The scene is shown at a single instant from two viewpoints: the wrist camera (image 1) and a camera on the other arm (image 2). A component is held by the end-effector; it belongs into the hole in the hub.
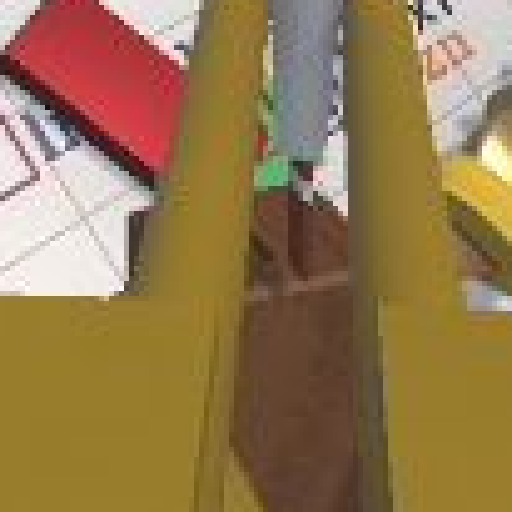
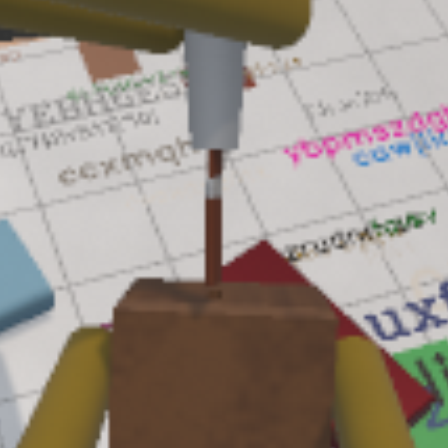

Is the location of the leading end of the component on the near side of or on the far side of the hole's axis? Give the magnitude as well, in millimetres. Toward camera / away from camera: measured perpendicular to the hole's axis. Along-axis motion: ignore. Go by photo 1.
10 mm to the near side
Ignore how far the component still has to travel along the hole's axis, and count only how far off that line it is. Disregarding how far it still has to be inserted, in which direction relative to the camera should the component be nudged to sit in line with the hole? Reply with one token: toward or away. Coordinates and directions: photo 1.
away
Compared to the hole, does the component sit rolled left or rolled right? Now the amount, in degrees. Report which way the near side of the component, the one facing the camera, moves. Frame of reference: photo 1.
Can't tell exactly from this view: probably between 17° left and 22° right. A closer look or another angle would help.
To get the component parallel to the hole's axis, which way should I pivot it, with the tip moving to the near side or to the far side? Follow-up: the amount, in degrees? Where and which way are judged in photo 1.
0°
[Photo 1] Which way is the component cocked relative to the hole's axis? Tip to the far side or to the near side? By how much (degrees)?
0°
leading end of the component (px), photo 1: [298, 269]
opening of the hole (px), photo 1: [260, 247]
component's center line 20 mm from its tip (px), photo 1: [301, 124]
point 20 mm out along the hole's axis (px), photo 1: [268, 111]
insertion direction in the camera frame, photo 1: [-0.06, 0.96, 0.27]
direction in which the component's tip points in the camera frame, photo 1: [-0.02, 0.96, 0.27]
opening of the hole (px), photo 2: [214, 294]
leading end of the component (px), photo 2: [213, 284]
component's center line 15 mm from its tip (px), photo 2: [214, 168]
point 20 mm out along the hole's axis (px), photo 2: [220, 151]
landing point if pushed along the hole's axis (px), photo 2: [212, 305]
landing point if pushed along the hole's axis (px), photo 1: [296, 289]
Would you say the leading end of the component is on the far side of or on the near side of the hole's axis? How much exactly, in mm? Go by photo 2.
11 mm to the near side
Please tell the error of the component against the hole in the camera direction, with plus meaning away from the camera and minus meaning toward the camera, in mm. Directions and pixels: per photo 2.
-11 mm
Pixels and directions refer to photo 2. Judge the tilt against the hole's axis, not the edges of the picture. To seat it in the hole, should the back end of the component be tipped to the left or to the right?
right
